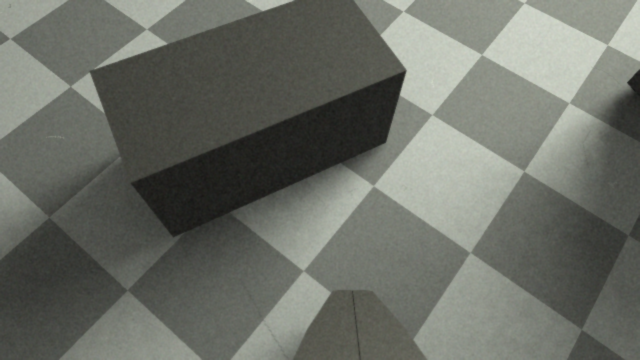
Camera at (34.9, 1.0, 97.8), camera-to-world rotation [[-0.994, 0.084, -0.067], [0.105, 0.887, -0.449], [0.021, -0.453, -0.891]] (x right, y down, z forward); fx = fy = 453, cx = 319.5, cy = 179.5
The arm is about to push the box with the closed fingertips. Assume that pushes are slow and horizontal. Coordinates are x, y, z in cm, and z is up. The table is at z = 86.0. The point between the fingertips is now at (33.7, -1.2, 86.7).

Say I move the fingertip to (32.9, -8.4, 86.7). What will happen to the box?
It slides, and turns counterclockwise by about 35° (seen from above).
